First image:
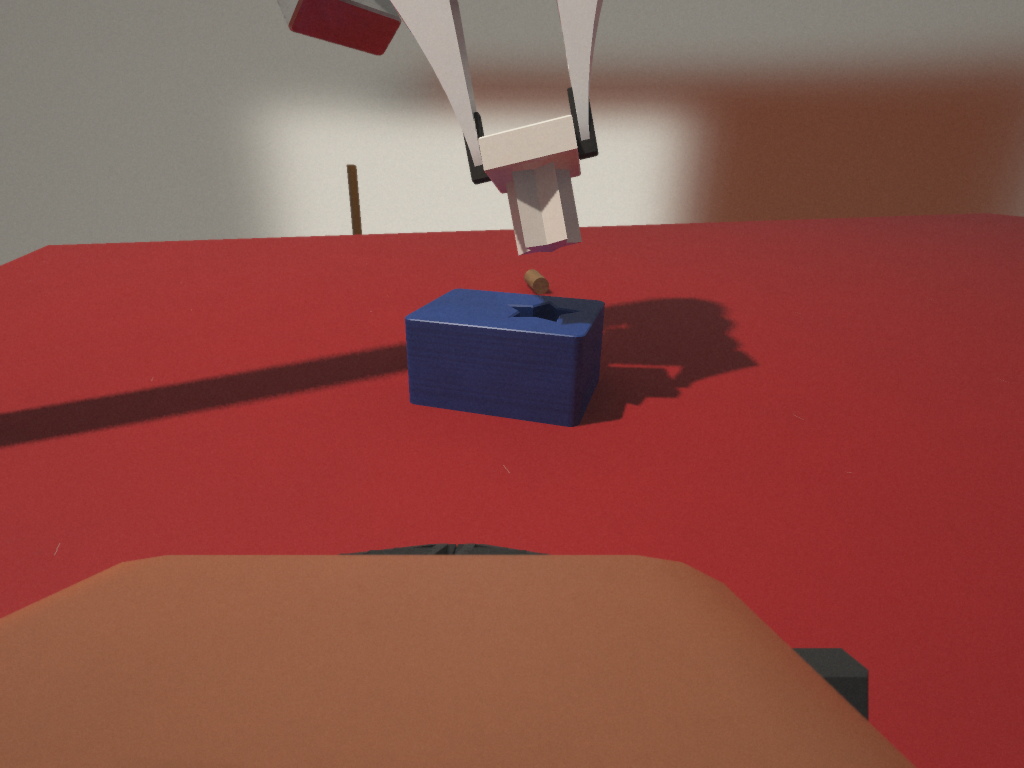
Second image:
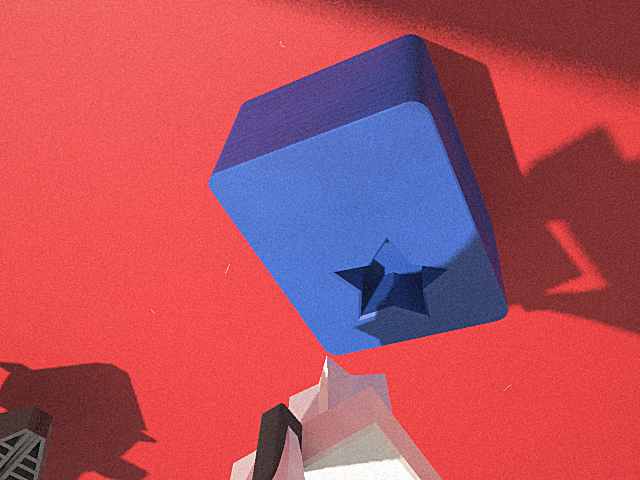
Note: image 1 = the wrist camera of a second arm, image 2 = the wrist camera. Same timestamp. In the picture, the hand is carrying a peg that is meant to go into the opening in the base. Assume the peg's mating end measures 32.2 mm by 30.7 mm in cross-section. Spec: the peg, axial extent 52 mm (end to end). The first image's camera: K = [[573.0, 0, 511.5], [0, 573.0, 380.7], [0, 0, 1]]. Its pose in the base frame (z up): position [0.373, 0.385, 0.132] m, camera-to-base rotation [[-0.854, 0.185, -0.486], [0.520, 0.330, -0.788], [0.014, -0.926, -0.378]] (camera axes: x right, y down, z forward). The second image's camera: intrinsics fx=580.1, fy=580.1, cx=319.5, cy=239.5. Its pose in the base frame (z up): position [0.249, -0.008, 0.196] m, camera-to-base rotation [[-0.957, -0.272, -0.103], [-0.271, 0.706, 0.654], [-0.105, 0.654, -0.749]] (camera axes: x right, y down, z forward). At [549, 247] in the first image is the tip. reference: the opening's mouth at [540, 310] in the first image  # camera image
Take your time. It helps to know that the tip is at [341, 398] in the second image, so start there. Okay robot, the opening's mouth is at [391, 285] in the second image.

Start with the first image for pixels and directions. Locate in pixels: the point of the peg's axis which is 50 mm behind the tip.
[530, 144]
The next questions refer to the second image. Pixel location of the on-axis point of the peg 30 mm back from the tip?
[344, 463]
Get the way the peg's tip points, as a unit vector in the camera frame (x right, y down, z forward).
[0.00, -0.34, 0.94]
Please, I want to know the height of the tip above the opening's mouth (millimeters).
38 mm
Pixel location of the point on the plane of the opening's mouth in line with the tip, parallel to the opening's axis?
[349, 312]
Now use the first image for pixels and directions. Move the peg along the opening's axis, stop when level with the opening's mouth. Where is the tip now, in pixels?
[546, 321]
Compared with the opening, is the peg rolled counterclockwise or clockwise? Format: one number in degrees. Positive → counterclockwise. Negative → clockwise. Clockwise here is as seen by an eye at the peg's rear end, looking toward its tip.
9
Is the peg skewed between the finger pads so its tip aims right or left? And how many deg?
0°
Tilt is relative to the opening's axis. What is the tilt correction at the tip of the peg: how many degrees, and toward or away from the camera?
18° away from the camera
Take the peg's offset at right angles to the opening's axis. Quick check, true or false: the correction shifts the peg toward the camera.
False
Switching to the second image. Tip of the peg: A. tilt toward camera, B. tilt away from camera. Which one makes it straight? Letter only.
A
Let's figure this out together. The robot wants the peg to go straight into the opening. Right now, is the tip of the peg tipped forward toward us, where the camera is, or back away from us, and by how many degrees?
Back away from us, 21 degrees.
